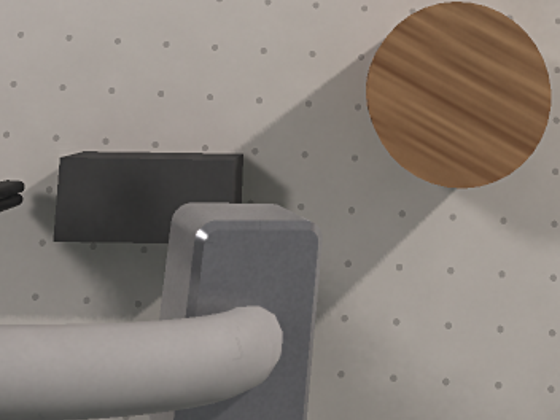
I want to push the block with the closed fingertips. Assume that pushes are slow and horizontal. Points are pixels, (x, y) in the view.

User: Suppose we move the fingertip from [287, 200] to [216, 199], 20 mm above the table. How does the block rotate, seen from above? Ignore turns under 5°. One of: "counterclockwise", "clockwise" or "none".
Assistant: none
